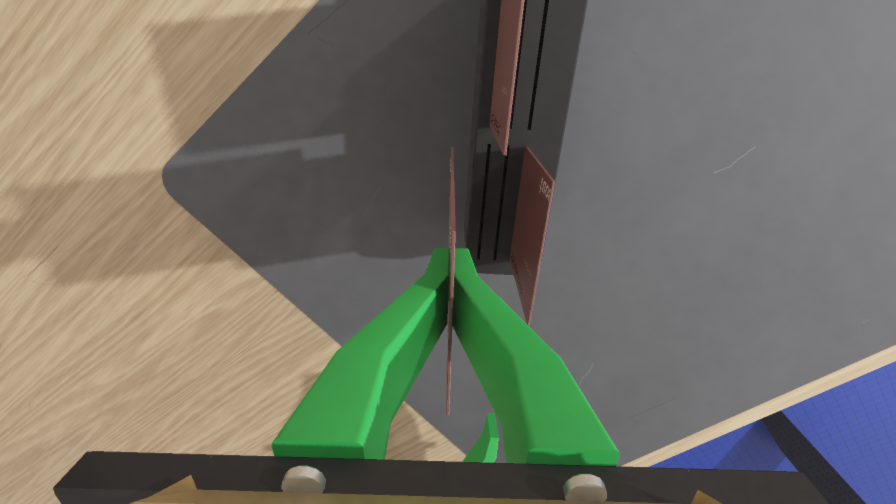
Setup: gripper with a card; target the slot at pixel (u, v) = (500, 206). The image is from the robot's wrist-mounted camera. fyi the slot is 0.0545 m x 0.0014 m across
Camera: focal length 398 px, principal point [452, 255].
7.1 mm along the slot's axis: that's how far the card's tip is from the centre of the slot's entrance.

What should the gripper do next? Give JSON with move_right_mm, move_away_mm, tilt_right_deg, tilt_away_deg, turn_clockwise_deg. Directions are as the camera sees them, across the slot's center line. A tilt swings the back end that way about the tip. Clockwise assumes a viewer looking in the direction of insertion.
{"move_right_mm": 22.2, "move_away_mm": 4.3, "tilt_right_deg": -1, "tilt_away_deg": 0, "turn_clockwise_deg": 2}
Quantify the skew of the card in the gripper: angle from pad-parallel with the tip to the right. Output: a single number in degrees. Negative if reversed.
-1
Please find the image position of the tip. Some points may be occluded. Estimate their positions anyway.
[450, 210]
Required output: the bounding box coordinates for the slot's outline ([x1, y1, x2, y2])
[493, 146, 509, 258]
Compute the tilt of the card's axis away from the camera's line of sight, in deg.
20
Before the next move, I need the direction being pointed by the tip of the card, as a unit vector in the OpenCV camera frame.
[0.00, -0.45, 0.89]
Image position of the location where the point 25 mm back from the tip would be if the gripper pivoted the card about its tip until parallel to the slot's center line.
[449, 233]
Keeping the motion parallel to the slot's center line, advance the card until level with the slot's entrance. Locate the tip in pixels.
[450, 204]
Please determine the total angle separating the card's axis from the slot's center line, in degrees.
1
